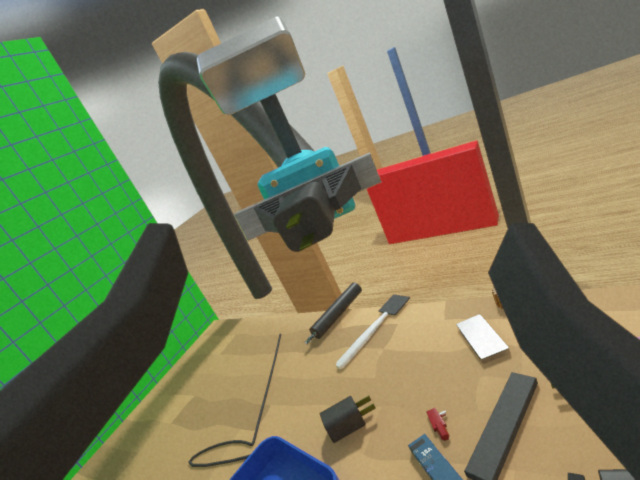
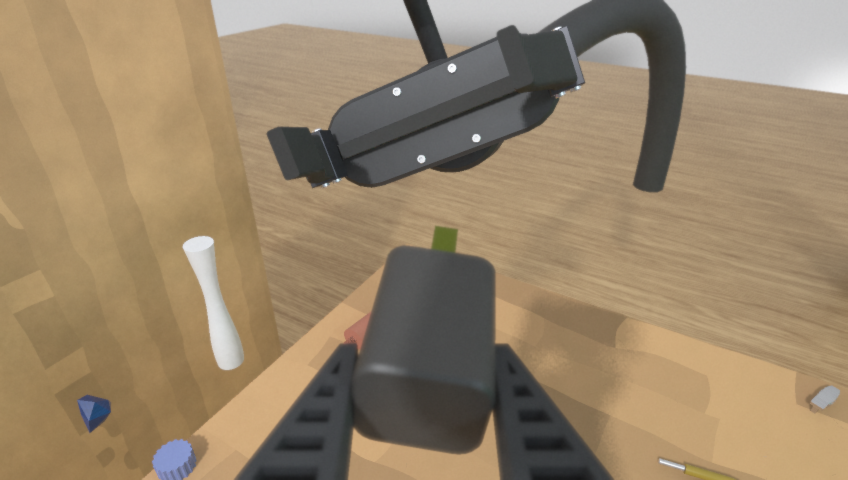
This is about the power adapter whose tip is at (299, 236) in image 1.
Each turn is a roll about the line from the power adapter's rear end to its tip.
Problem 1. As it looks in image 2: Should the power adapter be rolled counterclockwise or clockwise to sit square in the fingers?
Counterclockwise

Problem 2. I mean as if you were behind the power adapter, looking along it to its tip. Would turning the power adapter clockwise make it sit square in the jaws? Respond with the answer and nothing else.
No
